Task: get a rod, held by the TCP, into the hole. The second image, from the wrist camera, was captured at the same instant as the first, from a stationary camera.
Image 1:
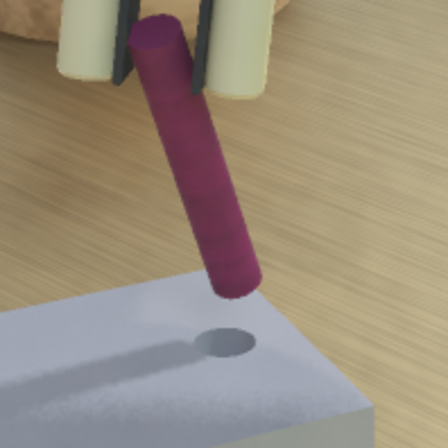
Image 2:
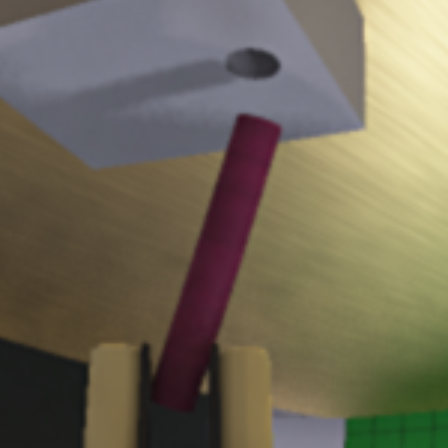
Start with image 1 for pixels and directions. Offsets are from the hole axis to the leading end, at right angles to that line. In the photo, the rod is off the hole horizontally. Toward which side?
The right side
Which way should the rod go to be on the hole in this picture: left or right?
left
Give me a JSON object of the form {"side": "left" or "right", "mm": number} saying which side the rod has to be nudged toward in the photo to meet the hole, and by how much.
{"side": "left", "mm": 1.6}
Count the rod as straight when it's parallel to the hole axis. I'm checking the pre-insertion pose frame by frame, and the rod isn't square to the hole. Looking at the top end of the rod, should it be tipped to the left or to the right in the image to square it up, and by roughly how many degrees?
To the right, about 13°
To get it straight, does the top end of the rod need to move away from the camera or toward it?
Away
